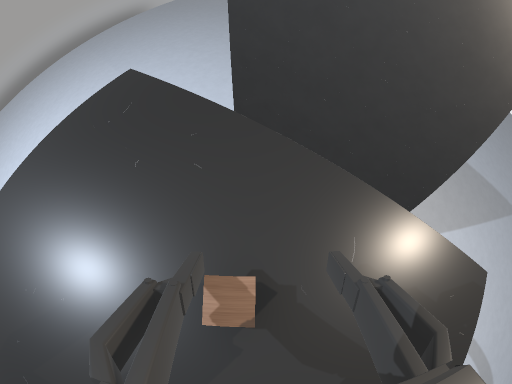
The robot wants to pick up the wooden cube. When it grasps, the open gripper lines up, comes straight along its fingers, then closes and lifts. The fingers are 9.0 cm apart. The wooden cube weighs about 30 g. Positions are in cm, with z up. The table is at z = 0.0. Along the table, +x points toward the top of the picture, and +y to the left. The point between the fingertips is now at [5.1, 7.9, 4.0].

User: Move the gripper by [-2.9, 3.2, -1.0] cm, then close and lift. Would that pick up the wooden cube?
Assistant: Yes.

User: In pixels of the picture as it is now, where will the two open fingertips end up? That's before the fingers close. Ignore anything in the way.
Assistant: [163, 297] and [284, 303]

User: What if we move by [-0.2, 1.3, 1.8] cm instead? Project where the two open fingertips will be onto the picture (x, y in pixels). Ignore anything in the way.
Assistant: [179, 258] and [317, 259]
